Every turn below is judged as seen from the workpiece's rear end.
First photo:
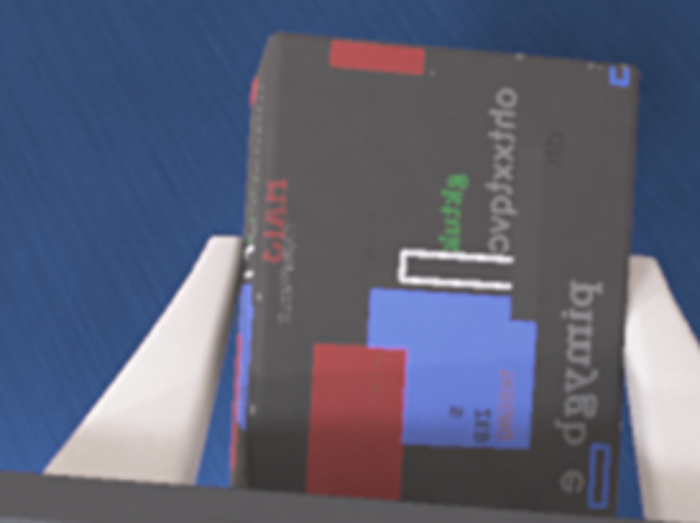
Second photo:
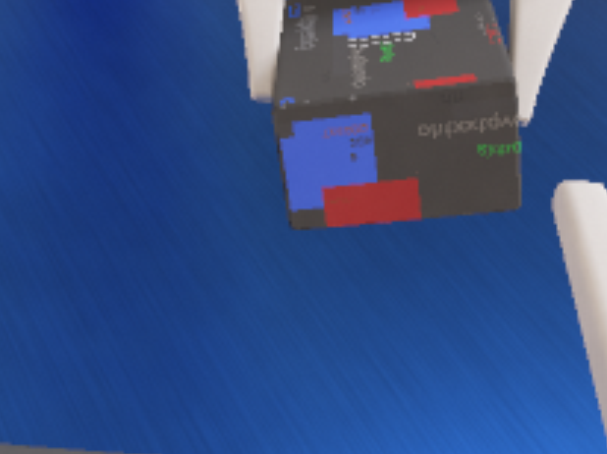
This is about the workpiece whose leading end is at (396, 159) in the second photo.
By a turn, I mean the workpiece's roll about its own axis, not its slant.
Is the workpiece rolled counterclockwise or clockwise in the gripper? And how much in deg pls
14 degrees clockwise
